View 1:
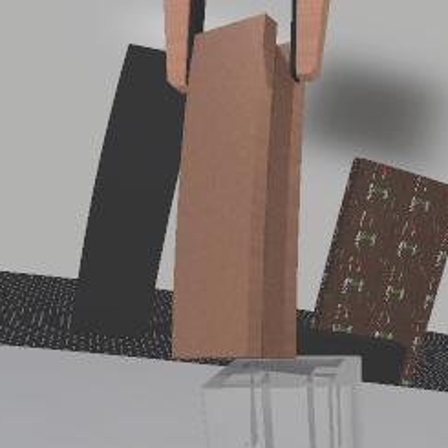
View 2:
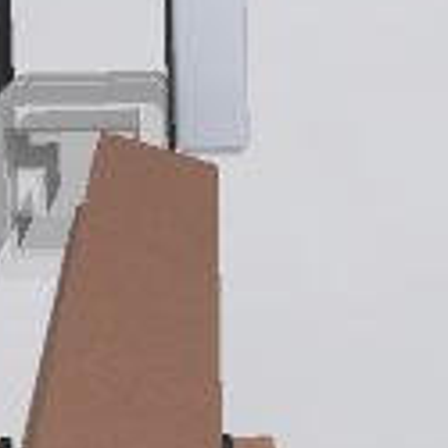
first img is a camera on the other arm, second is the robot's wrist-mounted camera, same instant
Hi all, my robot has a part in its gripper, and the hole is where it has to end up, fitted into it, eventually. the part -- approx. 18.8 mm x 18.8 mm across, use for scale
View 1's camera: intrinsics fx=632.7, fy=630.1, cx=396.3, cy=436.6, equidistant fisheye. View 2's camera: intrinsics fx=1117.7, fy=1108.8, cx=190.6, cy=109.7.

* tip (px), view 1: (235, 358)
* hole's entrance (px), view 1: (286, 370)
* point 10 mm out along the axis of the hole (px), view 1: (284, 322)
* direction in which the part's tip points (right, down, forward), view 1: [-0.01, 0.99, 0.10]
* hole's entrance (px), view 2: (74, 192)
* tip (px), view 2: (142, 197)
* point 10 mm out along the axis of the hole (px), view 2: (67, 210)
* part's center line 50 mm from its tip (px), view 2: (119, 401)
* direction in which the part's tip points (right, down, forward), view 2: [0.01, -0.41, 0.91]
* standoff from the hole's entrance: 3 mm
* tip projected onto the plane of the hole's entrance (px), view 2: (143, 192)
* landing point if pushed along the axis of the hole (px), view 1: (235, 370)
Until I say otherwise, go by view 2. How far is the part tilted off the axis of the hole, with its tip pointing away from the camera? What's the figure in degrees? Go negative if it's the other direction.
-13
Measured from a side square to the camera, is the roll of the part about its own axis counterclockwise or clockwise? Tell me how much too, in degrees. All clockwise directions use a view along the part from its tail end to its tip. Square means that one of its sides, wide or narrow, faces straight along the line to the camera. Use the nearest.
clockwise, 11°
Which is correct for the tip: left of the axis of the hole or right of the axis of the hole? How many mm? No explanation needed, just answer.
right, 11 mm
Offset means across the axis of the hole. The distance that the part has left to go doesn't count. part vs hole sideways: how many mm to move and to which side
11 mm, left
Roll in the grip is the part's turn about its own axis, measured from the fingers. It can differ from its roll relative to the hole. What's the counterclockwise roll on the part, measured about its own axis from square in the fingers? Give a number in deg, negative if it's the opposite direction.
-19
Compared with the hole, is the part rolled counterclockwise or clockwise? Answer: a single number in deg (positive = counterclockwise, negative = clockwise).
-19
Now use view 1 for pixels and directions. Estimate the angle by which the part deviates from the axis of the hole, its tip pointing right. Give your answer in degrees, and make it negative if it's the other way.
-4
